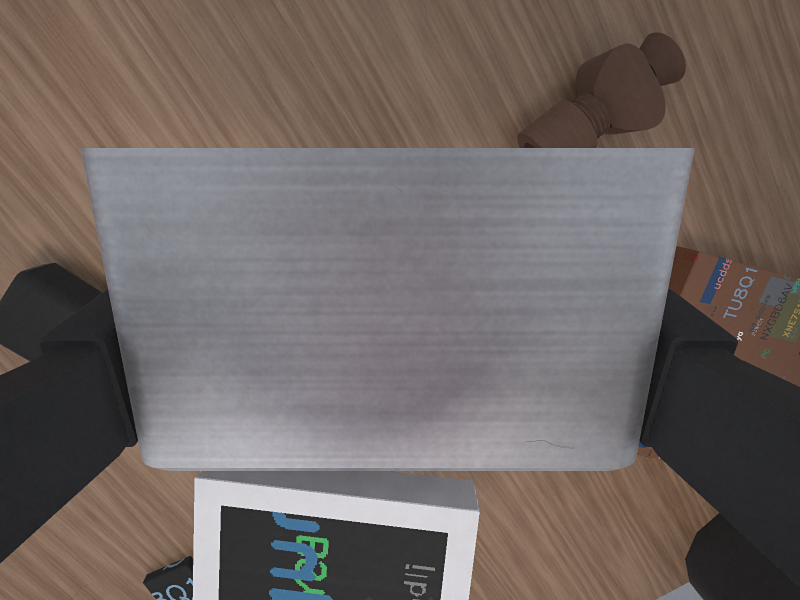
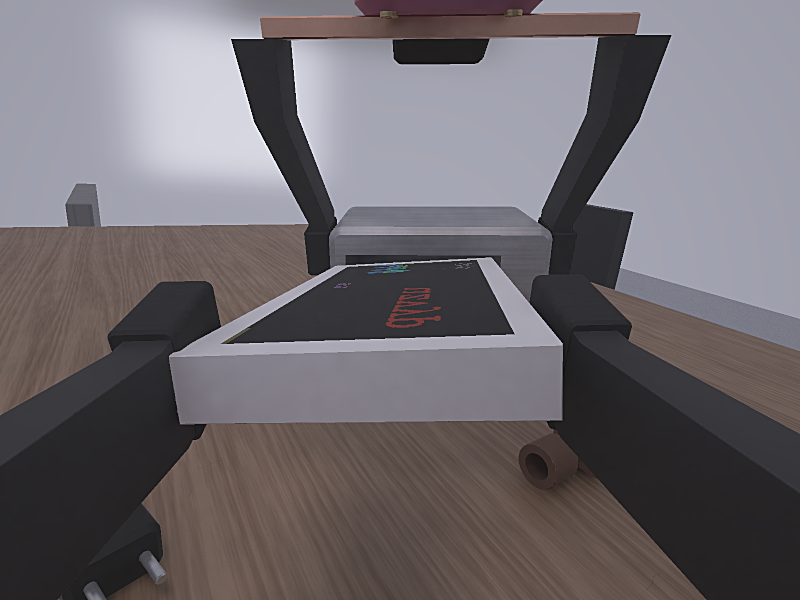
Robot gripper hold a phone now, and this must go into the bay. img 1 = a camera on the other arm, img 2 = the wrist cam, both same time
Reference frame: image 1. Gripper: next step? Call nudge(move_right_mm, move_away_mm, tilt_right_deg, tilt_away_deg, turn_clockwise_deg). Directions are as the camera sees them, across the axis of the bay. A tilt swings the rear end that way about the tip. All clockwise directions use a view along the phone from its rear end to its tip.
nudge(3.8, 1.7, 6, 8, 4)
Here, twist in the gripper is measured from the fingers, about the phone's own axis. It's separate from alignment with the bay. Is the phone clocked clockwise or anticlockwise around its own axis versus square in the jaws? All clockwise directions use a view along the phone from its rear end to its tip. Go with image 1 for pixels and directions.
anticlockwise
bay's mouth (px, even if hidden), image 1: [357, 422]
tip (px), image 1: [339, 478]
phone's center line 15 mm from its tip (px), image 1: [335, 548]
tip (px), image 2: [412, 276]
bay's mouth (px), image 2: [422, 273]
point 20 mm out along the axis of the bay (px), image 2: [424, 291]
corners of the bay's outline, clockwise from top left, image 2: [345, 254], [501, 255], [498, 291], [346, 290]
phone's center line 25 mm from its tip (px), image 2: [406, 289]
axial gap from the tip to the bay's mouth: 11 mm
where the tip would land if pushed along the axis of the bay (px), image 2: [412, 267]
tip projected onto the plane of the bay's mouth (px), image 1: [337, 428]
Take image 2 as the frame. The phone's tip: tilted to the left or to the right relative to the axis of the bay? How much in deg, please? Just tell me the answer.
right, 4 deg
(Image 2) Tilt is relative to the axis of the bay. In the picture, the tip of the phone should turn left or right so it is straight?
left
